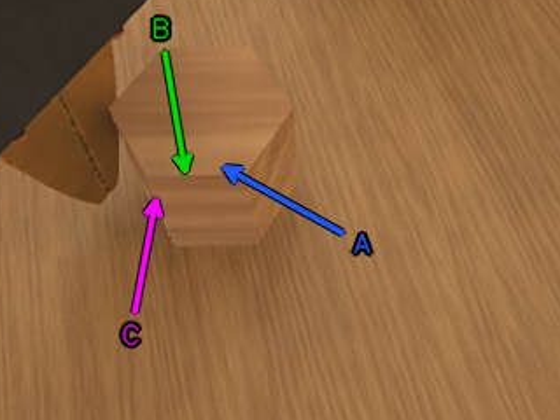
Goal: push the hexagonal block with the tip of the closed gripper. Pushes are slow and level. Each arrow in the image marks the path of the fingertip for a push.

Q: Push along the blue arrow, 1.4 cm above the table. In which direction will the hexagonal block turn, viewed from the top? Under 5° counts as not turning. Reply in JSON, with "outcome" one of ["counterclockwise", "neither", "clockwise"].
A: {"outcome": "neither"}
